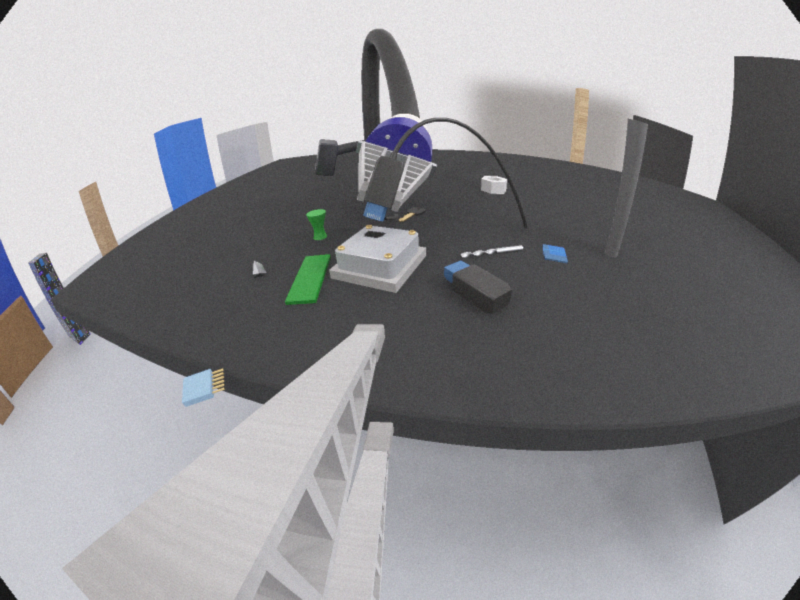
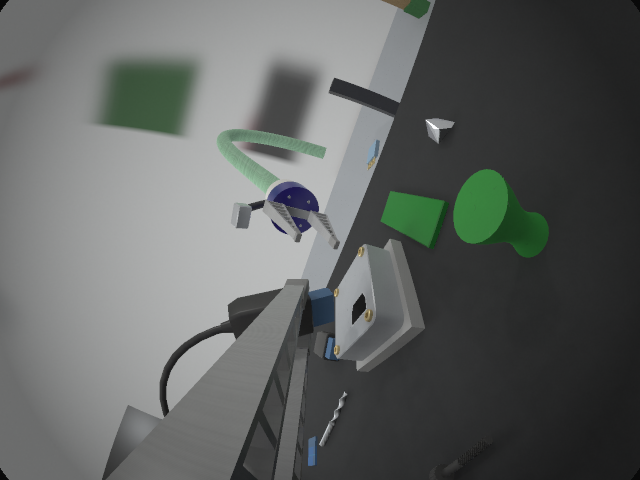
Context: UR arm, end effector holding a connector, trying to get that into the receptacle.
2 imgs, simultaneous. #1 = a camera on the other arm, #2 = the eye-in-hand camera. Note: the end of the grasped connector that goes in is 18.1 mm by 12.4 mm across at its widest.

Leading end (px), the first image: (373, 218)
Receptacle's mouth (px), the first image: (373, 234)
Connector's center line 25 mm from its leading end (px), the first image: (381, 191)
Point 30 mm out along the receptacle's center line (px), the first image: (370, 203)
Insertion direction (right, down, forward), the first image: [0.05, 0.81, 0.59]
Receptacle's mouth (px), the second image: (358, 308)
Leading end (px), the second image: (329, 302)
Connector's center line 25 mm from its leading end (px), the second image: (286, 313)
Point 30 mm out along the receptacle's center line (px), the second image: (307, 297)
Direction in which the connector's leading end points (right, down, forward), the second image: [0.93, -0.18, 0.33]
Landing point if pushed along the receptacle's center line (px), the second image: (356, 307)
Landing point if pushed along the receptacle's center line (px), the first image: (374, 235)
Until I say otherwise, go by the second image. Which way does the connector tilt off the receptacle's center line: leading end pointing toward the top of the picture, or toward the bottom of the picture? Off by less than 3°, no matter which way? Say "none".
Up
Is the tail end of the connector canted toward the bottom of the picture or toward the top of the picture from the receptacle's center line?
Down
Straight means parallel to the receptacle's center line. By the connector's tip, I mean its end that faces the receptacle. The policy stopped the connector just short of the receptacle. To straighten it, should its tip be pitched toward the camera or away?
Its tip should be pitched toward the camera.
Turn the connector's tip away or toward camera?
toward
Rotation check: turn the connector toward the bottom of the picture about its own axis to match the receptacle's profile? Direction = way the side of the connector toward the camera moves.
Yes
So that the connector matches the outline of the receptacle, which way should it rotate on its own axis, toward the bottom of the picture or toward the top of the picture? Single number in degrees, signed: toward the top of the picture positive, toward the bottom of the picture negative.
-24
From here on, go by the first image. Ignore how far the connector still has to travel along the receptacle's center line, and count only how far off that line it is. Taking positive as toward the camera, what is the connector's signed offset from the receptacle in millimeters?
+2.3 mm
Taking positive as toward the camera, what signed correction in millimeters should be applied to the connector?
-2.3 mm
